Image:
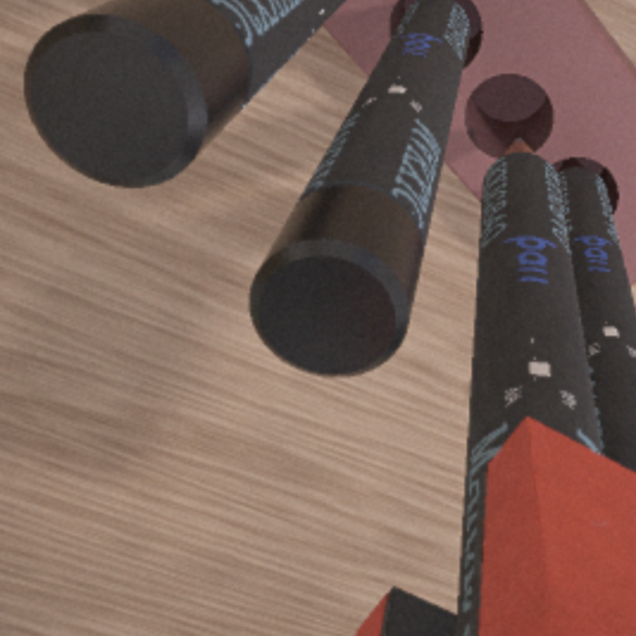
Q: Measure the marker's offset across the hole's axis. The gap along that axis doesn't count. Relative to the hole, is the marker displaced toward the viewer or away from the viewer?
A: Away from the viewer
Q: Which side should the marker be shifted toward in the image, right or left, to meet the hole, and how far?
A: Left, 1.9 mm
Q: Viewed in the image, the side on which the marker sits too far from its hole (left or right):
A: Right
